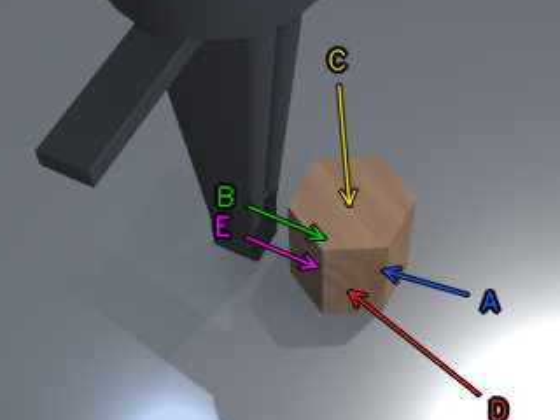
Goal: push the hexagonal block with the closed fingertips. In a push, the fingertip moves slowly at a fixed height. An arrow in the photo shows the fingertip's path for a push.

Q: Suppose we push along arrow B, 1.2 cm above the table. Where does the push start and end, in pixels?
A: From (248, 206) to (323, 237)

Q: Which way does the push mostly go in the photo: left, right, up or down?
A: right

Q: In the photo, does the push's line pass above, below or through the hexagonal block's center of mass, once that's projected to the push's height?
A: Through it

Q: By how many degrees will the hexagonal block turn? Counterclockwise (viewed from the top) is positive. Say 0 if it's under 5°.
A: 0
